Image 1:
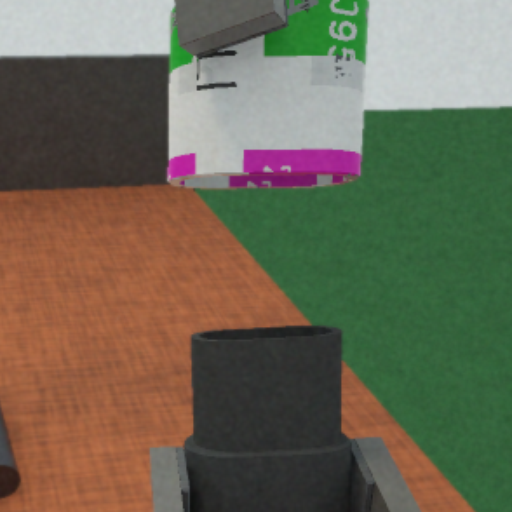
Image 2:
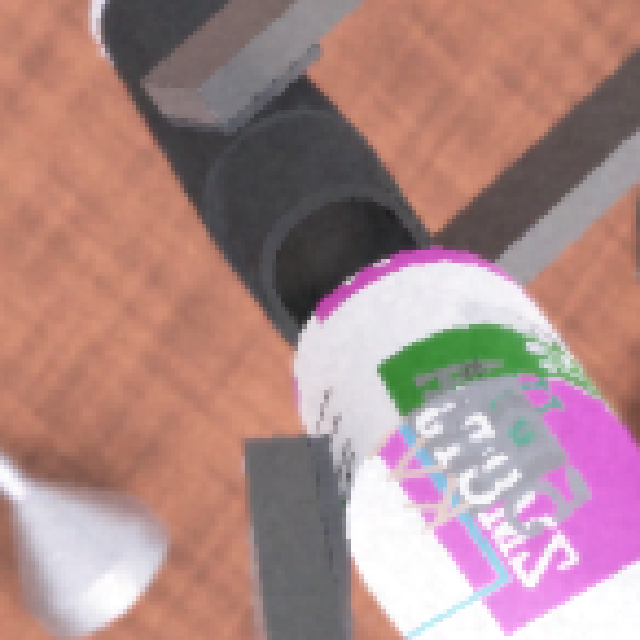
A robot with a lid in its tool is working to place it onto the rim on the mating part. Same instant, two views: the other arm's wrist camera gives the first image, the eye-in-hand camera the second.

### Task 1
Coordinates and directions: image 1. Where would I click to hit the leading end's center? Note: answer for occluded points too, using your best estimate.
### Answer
(261, 181)

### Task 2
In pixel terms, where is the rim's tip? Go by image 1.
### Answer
(264, 332)

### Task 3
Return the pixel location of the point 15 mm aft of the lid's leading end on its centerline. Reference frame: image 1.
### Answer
(264, 97)

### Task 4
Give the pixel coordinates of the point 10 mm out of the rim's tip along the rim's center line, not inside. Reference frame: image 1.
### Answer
(264, 281)

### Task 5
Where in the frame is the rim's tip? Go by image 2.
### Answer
(372, 306)

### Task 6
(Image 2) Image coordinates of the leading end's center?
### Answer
(454, 418)

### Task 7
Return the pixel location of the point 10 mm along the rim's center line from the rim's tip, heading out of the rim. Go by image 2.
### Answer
(397, 341)

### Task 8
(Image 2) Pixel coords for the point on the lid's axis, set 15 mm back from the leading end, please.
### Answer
(492, 489)

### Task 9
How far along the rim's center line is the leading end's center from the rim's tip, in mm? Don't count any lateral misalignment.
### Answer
29 mm

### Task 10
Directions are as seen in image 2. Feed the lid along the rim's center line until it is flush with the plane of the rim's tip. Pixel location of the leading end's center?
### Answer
(373, 308)

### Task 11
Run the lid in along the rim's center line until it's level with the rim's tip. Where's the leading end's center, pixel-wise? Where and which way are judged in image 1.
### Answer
(263, 333)

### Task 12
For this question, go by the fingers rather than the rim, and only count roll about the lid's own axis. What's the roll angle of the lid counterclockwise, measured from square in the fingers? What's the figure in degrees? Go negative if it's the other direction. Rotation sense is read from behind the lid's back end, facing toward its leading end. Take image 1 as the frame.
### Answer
+29

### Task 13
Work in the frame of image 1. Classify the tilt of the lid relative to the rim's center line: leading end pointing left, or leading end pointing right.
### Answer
left

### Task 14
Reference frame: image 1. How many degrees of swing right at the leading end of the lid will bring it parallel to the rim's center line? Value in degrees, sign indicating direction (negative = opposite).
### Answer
+2

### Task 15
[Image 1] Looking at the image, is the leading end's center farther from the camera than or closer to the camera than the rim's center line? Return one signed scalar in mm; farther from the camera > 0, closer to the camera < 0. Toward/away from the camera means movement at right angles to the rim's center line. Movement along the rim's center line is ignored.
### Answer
0

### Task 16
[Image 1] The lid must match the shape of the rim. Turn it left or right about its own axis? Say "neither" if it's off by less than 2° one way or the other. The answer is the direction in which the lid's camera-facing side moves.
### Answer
neither

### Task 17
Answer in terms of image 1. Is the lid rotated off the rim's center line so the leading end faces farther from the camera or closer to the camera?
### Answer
closer
